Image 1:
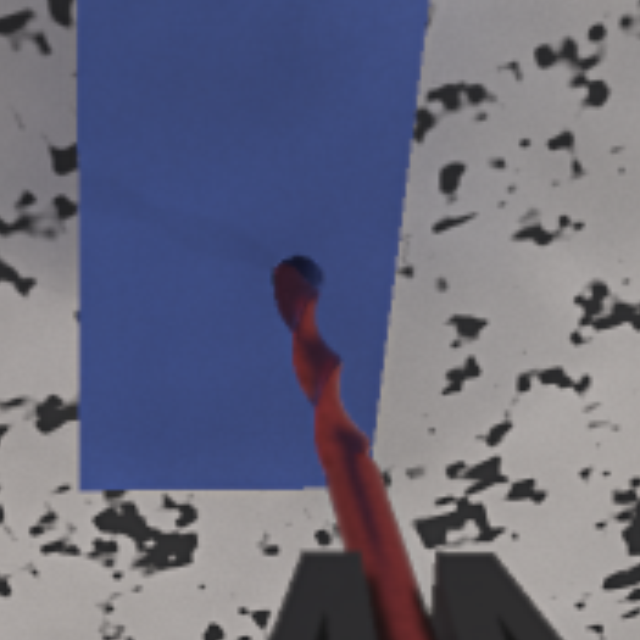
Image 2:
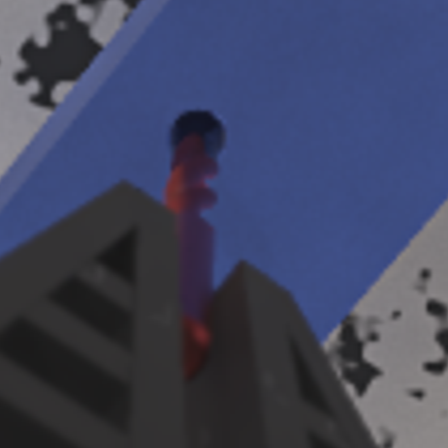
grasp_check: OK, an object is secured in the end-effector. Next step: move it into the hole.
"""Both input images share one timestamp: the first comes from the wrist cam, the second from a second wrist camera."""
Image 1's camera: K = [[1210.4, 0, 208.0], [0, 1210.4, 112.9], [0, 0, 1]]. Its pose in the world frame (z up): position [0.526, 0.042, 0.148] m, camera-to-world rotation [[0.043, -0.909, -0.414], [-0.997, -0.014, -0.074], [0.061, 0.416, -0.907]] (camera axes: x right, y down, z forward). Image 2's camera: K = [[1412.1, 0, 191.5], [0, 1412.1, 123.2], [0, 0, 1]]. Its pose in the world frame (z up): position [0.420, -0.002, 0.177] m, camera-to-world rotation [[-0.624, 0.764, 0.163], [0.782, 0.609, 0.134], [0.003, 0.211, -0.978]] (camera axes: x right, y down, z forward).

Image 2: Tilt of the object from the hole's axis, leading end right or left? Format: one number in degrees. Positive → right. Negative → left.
2
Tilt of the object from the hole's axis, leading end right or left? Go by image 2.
right
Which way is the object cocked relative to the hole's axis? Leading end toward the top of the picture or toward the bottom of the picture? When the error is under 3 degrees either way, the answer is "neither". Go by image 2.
neither
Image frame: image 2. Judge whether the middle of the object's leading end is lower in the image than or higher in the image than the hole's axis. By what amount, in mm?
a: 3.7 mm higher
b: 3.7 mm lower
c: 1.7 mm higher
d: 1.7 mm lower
d
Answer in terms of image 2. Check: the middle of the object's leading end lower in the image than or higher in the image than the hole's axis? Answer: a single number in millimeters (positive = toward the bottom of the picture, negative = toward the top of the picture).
1.7
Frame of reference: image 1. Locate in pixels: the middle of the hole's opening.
(296, 279)
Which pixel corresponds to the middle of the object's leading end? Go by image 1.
(291, 277)
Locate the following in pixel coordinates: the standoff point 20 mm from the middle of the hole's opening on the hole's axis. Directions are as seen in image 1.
(320, 380)
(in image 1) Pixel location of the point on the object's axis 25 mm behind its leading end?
(332, 410)
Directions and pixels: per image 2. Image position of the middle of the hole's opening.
(197, 138)
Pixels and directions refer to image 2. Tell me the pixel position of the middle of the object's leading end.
(196, 156)
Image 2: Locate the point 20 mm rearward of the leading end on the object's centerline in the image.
(190, 200)
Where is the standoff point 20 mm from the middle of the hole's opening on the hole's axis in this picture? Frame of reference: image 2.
(199, 183)
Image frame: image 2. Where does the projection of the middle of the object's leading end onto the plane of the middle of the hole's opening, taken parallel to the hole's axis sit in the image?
(196, 152)
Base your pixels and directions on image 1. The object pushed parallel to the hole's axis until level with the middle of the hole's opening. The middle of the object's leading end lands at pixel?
(289, 269)
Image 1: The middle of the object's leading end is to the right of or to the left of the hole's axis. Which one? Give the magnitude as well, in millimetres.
0.5 mm left
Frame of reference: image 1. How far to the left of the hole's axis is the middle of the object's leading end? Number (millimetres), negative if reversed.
0.5
